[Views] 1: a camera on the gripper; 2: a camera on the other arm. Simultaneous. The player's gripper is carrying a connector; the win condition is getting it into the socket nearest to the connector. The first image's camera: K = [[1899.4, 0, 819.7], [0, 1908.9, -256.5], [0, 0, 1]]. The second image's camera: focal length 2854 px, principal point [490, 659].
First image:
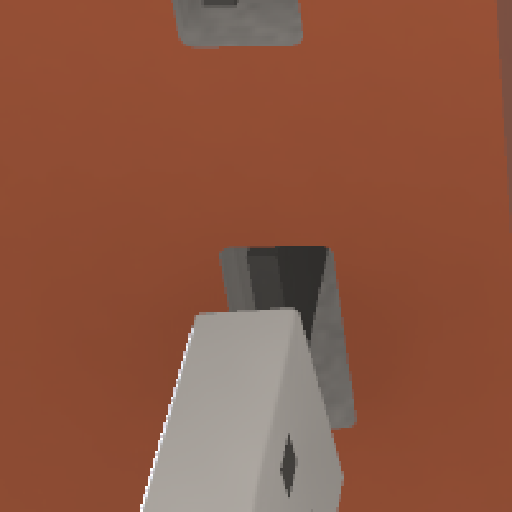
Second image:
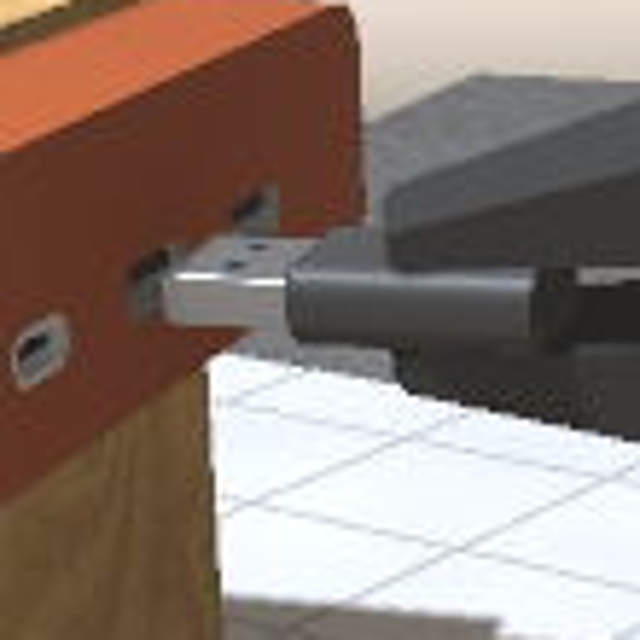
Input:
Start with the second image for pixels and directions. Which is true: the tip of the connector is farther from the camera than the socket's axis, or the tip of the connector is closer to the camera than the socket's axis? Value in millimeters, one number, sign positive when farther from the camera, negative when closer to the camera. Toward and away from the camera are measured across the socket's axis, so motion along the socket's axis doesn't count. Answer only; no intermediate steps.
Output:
-0.1

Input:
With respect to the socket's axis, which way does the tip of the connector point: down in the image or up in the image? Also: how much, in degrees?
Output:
0.8° down

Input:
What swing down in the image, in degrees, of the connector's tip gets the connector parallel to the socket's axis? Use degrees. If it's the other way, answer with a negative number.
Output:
-0.8

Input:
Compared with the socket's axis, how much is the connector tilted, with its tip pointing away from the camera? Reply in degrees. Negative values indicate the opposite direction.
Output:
+1.0

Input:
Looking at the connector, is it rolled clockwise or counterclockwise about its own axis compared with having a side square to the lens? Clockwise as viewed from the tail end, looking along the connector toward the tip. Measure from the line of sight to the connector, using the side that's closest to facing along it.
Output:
counterclockwise

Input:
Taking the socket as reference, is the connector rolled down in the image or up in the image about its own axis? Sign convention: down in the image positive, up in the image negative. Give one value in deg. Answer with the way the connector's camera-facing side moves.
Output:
+4.2

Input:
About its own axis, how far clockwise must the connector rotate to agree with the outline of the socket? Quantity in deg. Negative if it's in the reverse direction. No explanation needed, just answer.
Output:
+4.2

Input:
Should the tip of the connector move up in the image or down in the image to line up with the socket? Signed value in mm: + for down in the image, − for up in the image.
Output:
+0.2

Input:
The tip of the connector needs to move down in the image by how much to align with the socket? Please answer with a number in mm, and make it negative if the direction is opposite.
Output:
+0.2

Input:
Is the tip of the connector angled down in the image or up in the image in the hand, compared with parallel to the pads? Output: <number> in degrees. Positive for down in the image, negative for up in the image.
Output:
+1.3
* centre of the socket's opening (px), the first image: [290, 341]
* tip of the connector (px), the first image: [273, 396]
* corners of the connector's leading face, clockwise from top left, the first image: [194, 309], [298, 303], [345, 476], [249, 482]
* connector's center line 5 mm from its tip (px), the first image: [250, 493]
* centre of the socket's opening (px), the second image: [157, 280]
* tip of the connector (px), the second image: [188, 279]
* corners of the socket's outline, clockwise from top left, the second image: [127, 269], [182, 236], [186, 290], [131, 325]
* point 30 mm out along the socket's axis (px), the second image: [477, 298]
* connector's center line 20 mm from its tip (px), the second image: [400, 287]
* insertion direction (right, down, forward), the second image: [-0.96, -0.09, 0.28]
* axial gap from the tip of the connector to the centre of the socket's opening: 3.1 mm
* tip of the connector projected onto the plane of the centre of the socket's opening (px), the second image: [157, 277]
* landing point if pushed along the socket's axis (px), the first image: [284, 341]
